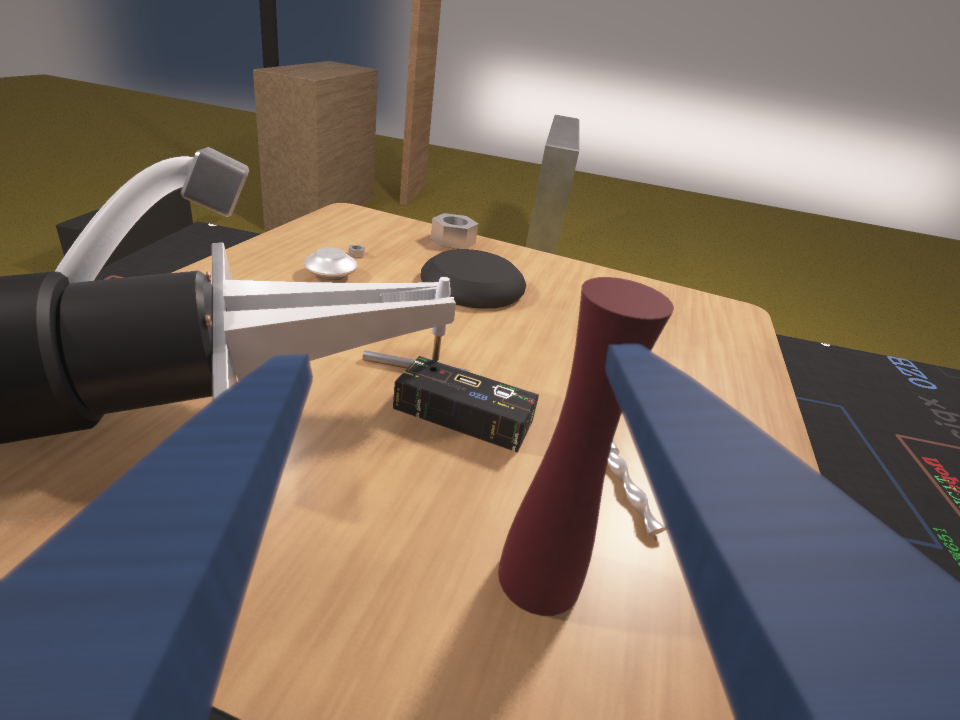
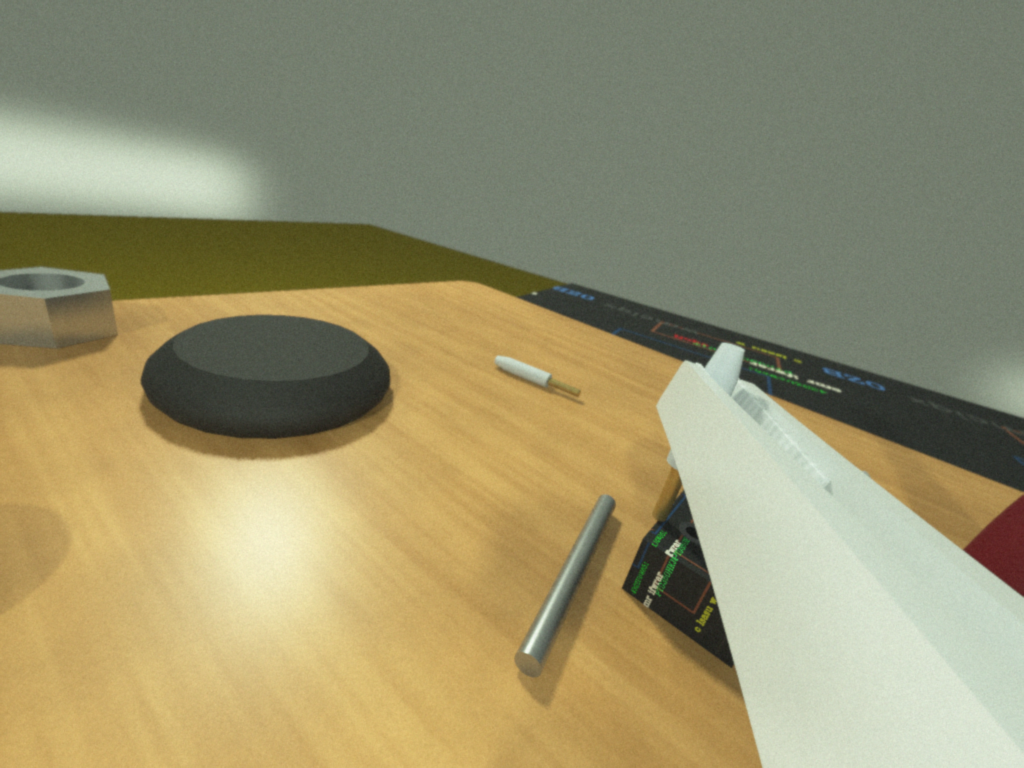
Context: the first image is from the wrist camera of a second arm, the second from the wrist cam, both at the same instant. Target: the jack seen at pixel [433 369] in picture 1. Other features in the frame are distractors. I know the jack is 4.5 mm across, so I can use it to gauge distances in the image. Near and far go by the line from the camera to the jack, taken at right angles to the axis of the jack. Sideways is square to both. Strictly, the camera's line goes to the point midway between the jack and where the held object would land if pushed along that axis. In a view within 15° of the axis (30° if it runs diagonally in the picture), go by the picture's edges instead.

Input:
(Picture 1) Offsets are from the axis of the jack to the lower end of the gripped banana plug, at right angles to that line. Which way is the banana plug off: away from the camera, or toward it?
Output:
away
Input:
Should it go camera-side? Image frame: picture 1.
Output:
Yes.
